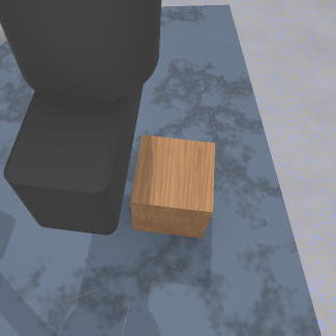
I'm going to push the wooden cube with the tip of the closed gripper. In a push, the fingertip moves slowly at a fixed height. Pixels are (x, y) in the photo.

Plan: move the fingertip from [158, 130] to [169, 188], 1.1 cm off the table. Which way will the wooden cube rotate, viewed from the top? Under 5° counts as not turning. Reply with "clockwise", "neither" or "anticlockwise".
neither
